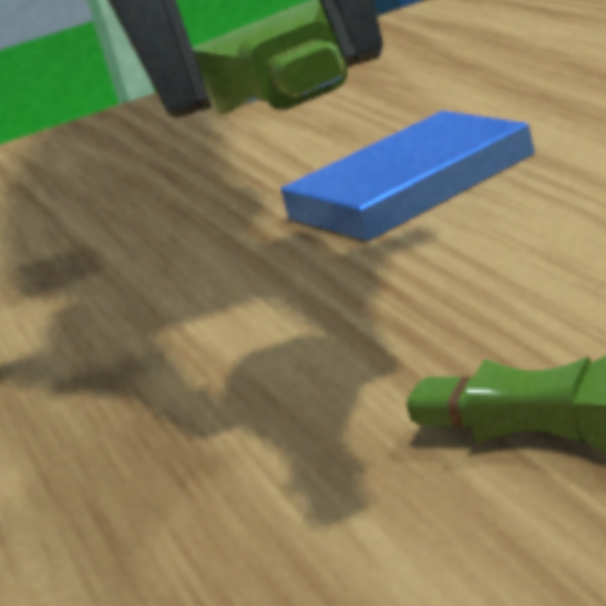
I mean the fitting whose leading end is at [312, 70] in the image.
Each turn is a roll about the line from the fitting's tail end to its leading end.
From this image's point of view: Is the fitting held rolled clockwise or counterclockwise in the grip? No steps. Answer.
counterclockwise
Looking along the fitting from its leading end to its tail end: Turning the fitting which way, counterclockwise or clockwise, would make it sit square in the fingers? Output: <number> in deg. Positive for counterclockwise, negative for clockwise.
-6
